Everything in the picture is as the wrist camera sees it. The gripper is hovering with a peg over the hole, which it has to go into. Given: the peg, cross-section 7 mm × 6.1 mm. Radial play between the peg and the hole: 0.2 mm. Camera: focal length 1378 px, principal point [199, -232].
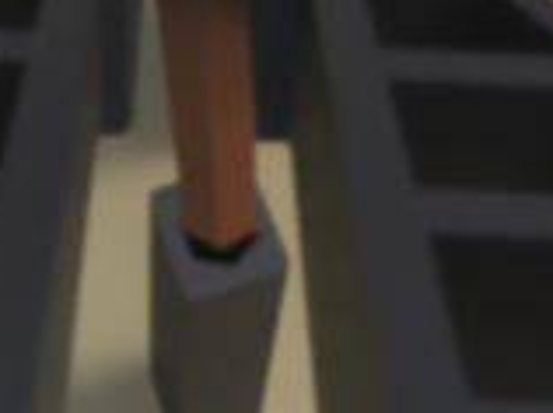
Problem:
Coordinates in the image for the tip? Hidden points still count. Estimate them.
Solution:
[221, 210]

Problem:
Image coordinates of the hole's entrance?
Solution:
[218, 228]

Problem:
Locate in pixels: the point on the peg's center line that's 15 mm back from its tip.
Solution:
[213, 115]

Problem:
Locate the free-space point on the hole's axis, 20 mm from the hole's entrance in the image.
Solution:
[228, 121]

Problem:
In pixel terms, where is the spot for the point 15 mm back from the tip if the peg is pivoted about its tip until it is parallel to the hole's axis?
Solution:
[229, 122]

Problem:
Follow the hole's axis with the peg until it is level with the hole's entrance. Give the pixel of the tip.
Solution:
[215, 274]

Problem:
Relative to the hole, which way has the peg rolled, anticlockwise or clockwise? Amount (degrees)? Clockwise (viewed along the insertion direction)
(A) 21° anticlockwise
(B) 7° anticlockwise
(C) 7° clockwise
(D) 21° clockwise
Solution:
D

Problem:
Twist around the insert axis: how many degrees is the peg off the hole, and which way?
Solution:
21°, clockwise

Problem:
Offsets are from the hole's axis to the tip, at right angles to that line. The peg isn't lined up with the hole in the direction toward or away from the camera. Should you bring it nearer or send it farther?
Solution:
Farther

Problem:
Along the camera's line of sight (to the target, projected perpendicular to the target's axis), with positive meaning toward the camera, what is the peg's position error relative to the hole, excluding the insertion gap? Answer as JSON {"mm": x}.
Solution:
{"mm": 4}

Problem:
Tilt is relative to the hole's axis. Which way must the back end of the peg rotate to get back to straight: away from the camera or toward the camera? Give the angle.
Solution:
Toward the camera, 2°

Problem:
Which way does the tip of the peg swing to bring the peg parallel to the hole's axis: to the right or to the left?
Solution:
left

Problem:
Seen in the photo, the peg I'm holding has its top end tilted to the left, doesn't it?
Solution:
Yes

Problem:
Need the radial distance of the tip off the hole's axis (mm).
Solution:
4

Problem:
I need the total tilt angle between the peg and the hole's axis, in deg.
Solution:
5
